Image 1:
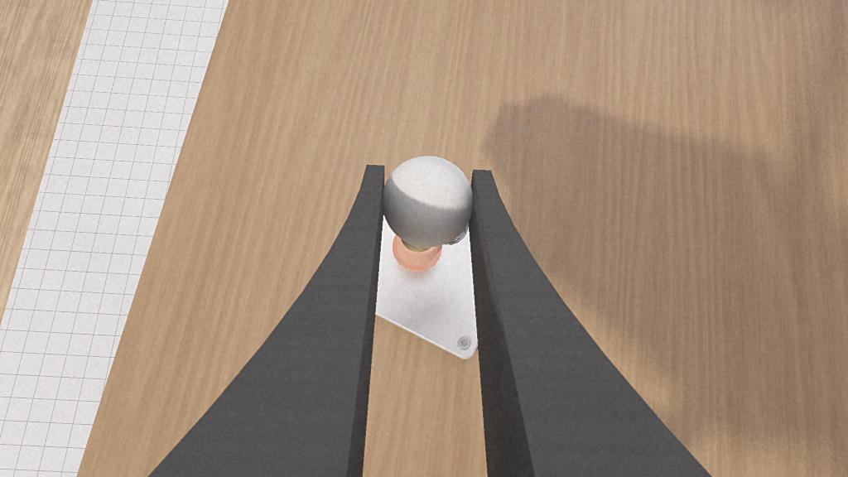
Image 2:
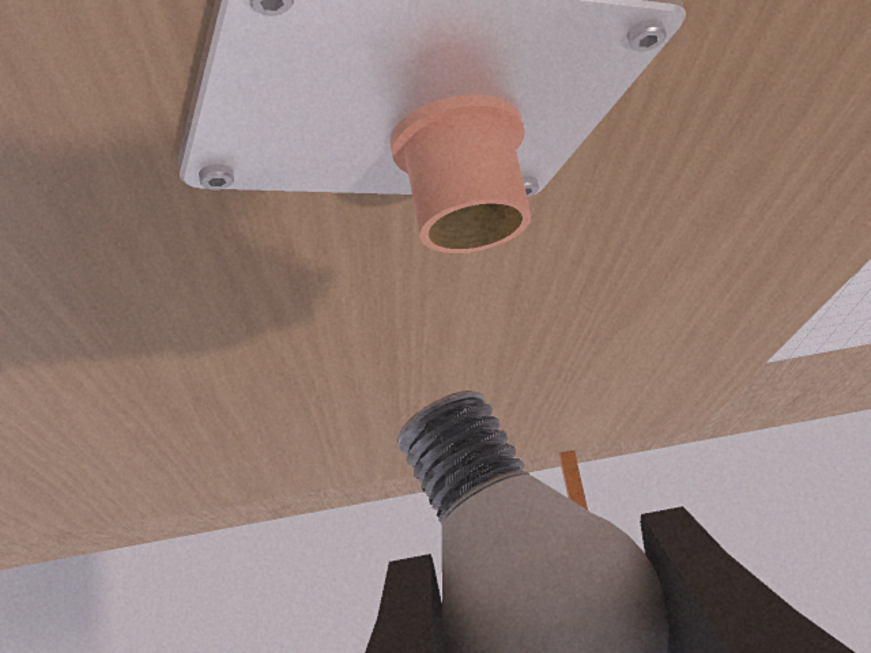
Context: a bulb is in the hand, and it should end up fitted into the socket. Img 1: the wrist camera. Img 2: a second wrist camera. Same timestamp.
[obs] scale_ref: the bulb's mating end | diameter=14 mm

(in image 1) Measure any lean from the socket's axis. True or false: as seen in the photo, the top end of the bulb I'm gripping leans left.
True

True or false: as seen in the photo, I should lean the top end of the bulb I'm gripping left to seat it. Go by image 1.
False

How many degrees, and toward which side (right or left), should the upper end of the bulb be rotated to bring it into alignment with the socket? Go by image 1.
17° to the right

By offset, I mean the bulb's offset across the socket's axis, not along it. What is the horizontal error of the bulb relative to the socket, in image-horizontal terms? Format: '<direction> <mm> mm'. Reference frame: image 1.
right 11 mm

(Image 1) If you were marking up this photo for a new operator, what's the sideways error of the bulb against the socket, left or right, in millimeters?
Right, 11 mm

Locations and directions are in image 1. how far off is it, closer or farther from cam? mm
closer, 6 mm

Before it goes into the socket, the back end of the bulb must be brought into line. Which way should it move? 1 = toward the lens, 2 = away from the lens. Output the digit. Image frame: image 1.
2

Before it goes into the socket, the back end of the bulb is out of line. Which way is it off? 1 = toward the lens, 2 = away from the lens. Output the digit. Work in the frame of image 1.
1

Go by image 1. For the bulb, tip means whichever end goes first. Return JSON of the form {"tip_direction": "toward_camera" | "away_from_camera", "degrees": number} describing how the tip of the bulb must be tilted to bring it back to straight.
{"tip_direction": "toward_camera", "degrees": 9}
